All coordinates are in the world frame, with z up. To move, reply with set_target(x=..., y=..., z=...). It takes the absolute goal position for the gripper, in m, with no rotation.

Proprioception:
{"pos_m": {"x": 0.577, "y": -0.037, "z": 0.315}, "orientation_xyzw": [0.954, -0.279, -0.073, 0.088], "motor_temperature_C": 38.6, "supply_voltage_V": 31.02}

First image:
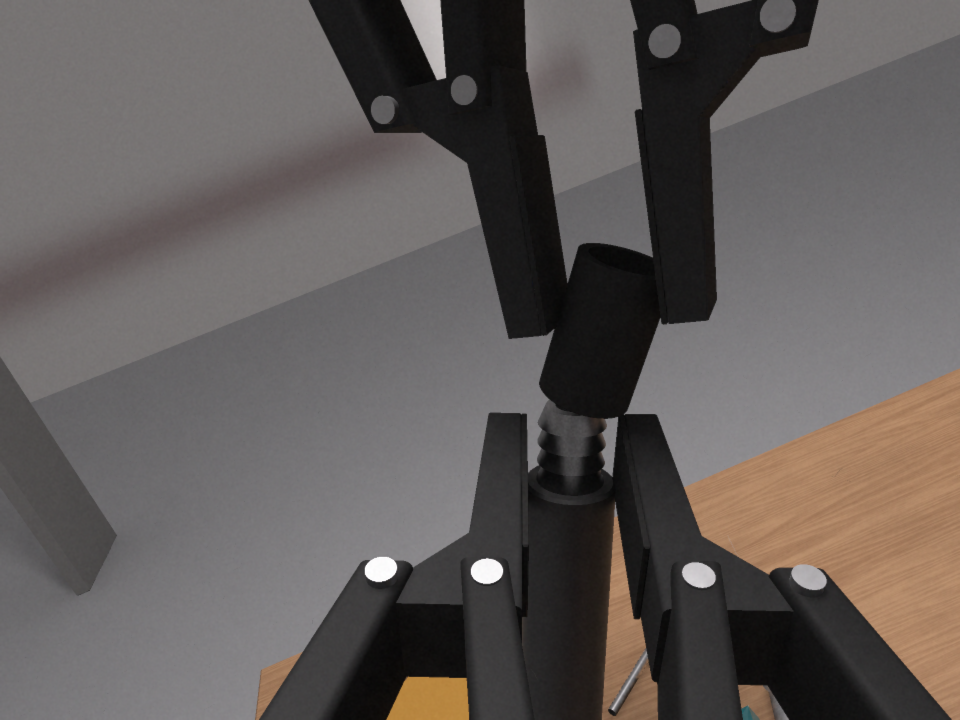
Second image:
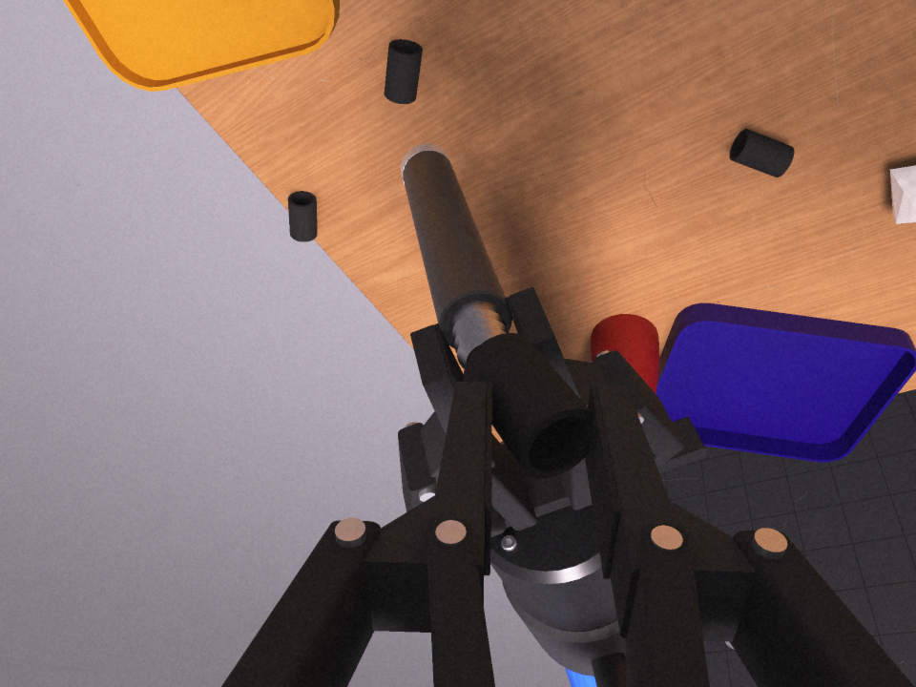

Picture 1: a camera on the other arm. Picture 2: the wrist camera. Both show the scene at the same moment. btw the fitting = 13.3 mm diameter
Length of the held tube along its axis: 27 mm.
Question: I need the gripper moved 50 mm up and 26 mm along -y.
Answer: set_target(x=0.577, y=-0.063, z=0.365)
